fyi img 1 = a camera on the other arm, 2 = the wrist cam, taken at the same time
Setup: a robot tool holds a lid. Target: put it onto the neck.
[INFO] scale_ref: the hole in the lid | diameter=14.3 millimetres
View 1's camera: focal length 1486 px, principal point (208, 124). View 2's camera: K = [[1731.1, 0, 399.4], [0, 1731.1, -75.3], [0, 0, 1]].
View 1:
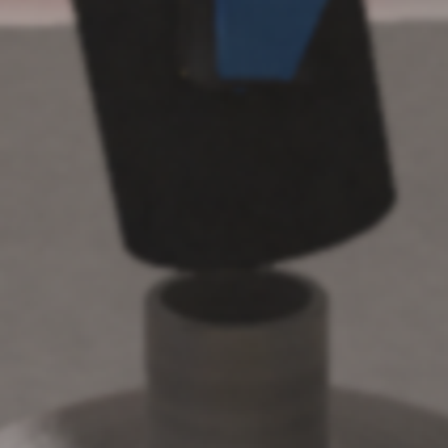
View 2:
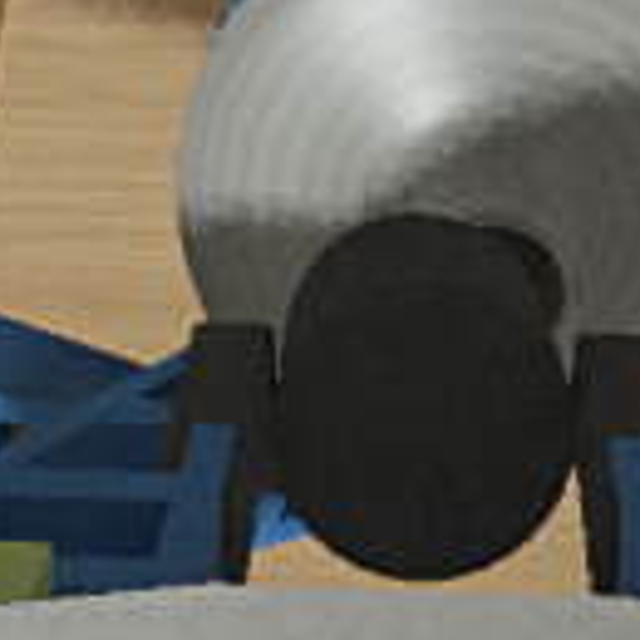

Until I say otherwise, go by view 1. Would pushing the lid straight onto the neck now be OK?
Not yet. Swing the lid's back end 9.6° right, pivoting on its leading end. Shift the lid 1.7 mm left and 5.5 mm away from the camera. Then slide it straight on.
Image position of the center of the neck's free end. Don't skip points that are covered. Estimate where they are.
(236, 295)
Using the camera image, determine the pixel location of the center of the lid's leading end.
(259, 220)
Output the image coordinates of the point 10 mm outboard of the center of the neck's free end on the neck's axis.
(234, 164)
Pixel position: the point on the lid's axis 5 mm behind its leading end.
(246, 151)
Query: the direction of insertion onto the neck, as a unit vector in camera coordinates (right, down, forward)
[0.02, 0.97, 0.26]
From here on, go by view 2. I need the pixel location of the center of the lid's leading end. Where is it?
(415, 340)
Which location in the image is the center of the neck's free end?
(492, 294)
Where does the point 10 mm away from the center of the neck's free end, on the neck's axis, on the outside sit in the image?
(496, 355)
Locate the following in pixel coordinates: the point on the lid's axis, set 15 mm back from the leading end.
(422, 411)
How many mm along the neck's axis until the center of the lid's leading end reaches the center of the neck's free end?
7.6 mm
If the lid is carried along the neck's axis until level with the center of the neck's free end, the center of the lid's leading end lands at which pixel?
(416, 295)
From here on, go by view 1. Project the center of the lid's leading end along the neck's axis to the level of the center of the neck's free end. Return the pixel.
(260, 324)
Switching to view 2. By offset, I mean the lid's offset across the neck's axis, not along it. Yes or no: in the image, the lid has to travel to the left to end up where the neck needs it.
No
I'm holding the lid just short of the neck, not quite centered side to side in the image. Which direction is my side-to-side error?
Leftward.
